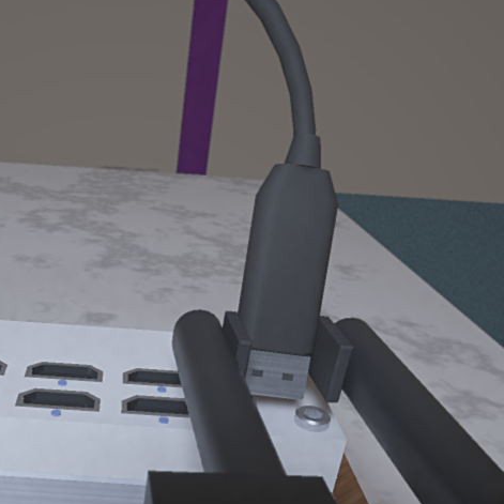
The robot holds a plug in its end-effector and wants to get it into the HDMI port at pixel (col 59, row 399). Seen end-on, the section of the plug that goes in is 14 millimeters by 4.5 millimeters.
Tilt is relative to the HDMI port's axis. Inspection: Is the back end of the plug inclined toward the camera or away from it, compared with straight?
The back end is inclined 21° away from the camera.
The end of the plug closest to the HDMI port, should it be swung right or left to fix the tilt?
It should be swung right.
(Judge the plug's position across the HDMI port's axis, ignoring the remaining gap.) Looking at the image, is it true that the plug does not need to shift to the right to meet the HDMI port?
Yes
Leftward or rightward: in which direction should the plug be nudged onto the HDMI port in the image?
Leftward
